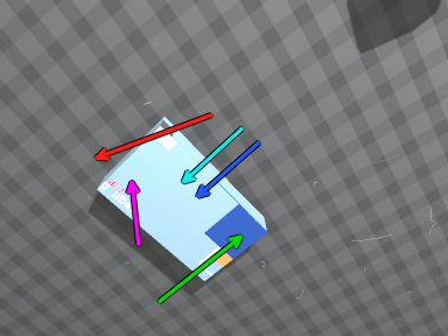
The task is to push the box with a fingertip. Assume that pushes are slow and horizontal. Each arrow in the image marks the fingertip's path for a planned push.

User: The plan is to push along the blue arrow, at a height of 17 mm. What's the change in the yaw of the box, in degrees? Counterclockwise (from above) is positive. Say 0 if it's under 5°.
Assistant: 0
